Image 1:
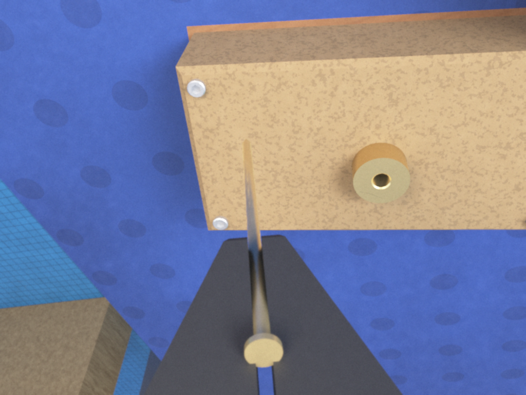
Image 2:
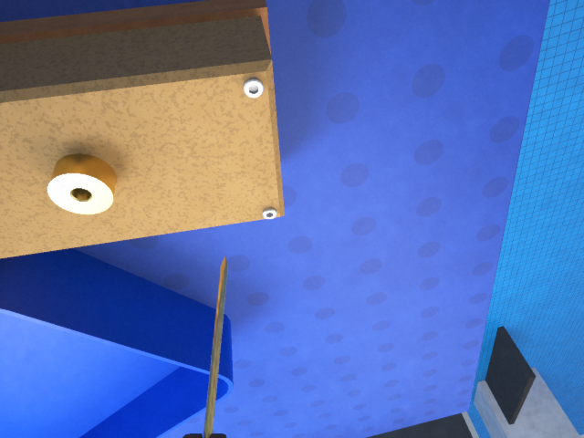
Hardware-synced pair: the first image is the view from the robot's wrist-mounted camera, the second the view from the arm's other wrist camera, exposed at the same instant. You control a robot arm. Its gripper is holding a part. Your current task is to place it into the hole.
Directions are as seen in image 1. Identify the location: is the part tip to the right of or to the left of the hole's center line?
Left
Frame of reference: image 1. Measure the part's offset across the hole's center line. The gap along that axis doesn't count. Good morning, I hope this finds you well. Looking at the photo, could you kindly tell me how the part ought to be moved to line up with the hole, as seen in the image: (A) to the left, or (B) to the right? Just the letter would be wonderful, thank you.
B
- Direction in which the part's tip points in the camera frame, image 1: [-0.06, -0.47, 0.88]
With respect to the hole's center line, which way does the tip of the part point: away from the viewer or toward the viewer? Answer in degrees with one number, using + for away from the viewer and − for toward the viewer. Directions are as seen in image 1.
9
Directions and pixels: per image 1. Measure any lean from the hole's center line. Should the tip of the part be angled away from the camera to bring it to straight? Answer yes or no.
no
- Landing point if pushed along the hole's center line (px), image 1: (251, 115)
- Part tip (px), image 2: (225, 256)
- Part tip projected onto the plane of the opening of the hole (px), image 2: (223, 226)
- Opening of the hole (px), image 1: (381, 181)
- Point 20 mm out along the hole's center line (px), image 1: (388, 227)
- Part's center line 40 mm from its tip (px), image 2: (211, 400)
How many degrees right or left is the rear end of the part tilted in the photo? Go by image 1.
9° right.
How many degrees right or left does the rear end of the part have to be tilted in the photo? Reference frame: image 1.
9° left.
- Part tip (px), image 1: (246, 139)
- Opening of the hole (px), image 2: (81, 195)
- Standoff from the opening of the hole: 12.0 mm
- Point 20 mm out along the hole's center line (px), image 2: (65, 254)
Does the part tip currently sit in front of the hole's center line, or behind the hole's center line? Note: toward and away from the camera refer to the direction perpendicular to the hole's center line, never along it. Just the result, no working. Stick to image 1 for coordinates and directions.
In front
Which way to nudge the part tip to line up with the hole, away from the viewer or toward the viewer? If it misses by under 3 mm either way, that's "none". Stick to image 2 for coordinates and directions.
Toward
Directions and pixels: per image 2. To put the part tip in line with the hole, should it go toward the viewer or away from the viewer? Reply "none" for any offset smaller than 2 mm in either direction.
Toward
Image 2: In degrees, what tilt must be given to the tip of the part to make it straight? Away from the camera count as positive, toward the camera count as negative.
+12°
